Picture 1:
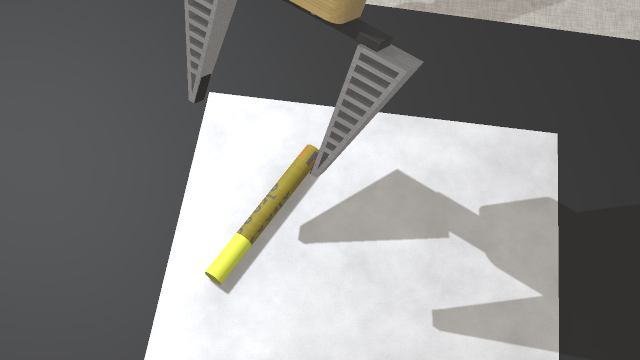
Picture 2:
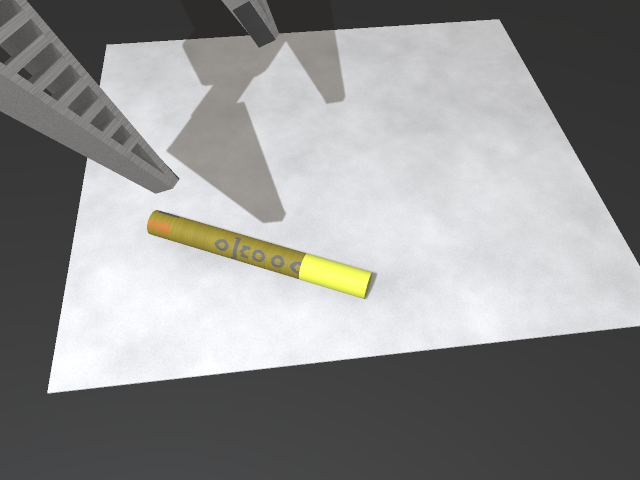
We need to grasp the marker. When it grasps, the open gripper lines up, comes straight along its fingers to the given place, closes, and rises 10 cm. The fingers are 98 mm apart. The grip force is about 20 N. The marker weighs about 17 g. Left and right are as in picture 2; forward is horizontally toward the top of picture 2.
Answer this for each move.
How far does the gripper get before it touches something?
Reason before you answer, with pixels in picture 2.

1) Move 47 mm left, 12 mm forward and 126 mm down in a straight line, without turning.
Path of the gripper's tip: (224, 105) to (176, 251)
Height above the table: 122 mm to -4 mm
After 128 mm, a finger hits the table at (128, 316).
Answer: About 128 mm
